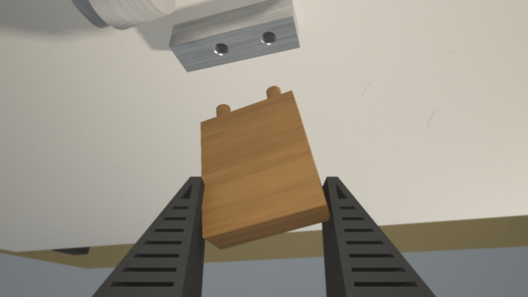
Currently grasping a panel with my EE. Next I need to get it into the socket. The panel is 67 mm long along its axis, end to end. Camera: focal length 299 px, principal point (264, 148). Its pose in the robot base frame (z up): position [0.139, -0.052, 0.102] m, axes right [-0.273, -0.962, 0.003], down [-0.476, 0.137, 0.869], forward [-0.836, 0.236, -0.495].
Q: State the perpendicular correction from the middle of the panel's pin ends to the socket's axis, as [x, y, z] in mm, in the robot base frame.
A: [6.5, 0.5, 0.0]
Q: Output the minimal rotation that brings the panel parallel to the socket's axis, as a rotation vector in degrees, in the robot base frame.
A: [-10, -6, 0]
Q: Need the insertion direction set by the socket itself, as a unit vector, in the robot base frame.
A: [0.00, 0.00, -1.00]
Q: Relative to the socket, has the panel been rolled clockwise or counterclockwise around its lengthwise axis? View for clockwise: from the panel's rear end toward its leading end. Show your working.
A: Across its leading end, its midline runs from (216, 110) to (279, 88)
Matched to the socket, that would run from (216, 109) to (280, 89)
So it's rolled about 2° counterclockwise
Answer: counterclockwise
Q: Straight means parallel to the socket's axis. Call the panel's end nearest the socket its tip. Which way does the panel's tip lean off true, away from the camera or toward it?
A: Away
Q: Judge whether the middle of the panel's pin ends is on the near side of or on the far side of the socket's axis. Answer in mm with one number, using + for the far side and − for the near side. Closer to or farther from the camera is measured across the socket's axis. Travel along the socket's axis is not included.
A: +5.9
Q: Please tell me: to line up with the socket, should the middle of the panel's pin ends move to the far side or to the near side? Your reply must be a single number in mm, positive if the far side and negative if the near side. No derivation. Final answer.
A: -5.9
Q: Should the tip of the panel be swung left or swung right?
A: It should be swung right.
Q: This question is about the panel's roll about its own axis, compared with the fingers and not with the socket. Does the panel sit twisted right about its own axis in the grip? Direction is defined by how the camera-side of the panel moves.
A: no
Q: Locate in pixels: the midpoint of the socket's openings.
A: (244, 43)
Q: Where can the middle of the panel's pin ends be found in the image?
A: (247, 99)
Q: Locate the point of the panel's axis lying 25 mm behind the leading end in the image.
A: (254, 138)
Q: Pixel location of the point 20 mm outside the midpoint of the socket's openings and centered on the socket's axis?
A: (243, 72)
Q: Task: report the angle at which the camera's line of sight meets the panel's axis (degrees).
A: 43
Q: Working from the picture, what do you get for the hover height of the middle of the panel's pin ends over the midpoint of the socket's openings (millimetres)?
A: 32.5
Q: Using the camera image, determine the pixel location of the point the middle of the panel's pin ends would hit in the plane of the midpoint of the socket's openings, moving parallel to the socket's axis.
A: (249, 52)
